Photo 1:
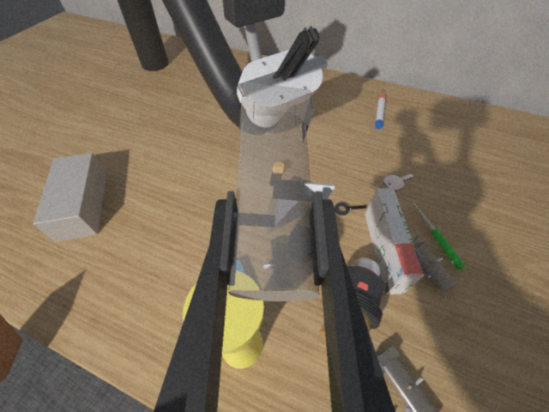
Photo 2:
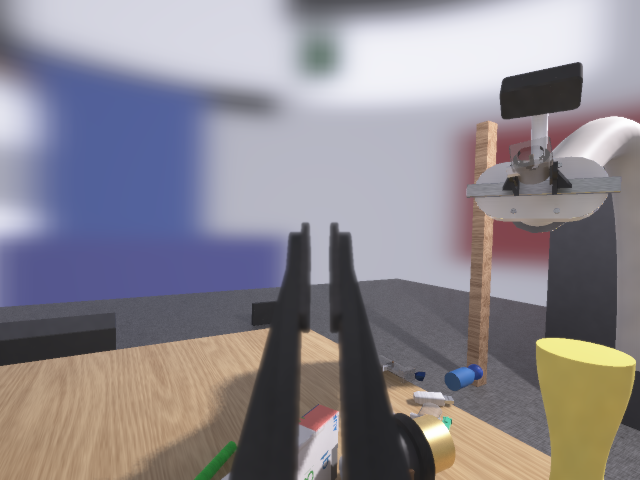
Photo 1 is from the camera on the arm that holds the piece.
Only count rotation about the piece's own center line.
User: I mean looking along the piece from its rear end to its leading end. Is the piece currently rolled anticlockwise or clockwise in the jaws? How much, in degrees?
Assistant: 8 degrees clockwise
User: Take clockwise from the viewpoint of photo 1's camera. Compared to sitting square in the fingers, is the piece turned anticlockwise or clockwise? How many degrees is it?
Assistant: 8 degrees clockwise
